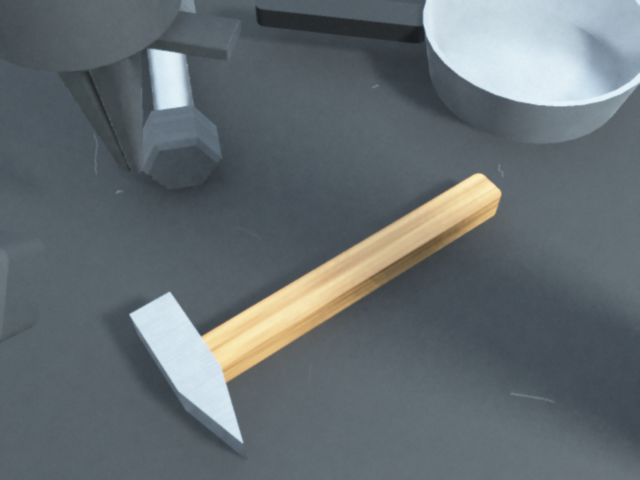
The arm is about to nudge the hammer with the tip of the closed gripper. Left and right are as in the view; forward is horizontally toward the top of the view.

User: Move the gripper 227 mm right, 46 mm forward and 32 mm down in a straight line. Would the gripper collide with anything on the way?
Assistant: No
